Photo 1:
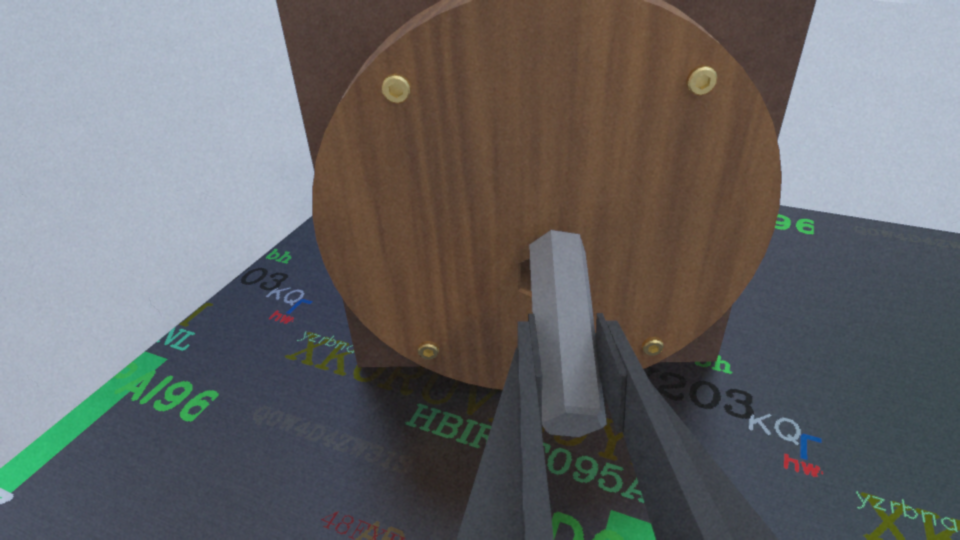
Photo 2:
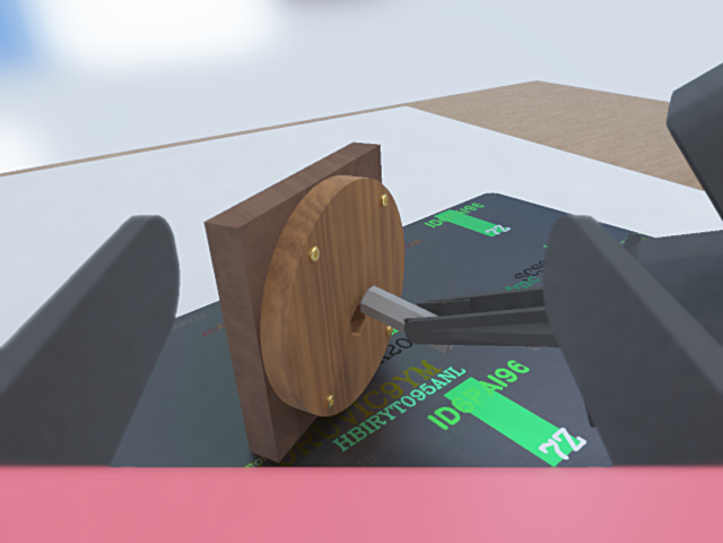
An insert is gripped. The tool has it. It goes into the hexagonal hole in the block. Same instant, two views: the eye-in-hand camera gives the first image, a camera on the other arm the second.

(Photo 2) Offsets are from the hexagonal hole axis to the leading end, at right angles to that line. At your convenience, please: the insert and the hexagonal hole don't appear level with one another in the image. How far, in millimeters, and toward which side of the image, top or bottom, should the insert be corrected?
Toward the bottom, 11.8 mm
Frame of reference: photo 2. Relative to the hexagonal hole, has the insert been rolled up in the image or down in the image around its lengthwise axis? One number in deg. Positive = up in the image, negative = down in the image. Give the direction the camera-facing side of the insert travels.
-16
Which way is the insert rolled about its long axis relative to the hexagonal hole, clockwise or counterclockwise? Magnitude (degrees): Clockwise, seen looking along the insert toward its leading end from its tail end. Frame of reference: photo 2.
counterclockwise, 16°
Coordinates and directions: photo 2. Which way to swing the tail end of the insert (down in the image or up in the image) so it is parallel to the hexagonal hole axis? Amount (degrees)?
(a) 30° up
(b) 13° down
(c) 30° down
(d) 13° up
d
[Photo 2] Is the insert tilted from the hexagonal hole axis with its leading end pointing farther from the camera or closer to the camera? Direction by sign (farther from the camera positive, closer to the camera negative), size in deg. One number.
-8
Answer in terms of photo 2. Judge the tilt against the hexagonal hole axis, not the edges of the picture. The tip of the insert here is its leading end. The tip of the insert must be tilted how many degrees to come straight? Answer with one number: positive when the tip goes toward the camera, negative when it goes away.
-8°
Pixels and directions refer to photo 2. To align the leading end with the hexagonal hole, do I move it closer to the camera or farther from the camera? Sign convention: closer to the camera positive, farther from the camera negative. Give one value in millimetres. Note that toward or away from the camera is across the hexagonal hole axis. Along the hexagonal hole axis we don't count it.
-6.1
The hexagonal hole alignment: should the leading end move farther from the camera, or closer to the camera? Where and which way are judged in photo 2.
farther
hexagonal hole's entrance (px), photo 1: (547, 276)
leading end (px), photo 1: (557, 245)
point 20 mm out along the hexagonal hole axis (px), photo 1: (553, 324)
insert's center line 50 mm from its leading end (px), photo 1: (572, 425)
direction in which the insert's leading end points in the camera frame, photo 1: [0.01, -0.78, 0.62]
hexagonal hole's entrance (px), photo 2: (359, 319)
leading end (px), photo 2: (365, 298)
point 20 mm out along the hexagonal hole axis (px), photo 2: (393, 328)
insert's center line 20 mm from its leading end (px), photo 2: (400, 314)
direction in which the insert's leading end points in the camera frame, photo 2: [-0.86, -0.40, 0.31]
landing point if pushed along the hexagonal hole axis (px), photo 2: (359, 296)
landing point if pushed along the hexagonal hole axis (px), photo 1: (556, 237)
